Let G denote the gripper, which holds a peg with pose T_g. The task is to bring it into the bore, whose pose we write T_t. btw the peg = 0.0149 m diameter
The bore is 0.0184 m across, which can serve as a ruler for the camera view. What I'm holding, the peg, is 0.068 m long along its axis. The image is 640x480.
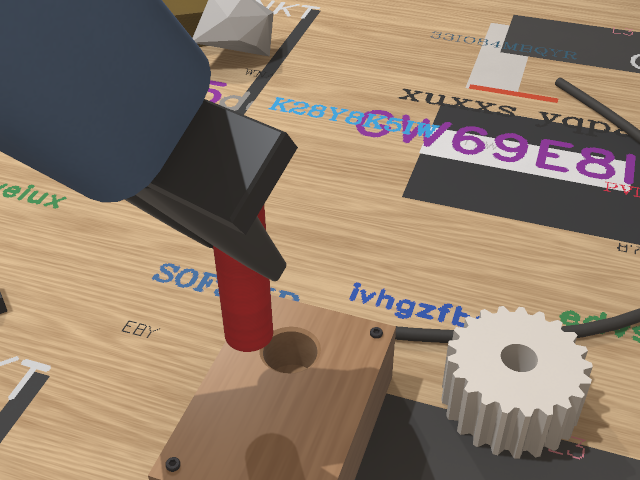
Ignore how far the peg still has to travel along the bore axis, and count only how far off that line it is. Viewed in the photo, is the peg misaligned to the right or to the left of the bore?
Left

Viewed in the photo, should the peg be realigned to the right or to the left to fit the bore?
Right

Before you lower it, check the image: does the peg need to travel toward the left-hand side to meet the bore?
No

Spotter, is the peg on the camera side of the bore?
Yes
